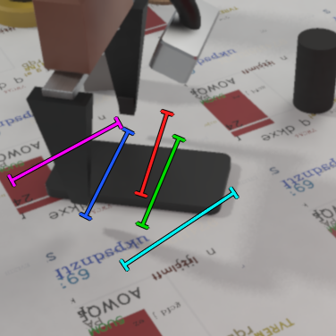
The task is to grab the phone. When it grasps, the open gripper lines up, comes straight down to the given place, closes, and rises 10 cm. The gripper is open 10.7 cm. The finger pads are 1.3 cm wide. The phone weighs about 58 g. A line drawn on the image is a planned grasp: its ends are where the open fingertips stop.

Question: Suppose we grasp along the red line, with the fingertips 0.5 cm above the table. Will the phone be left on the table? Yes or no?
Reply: Yes
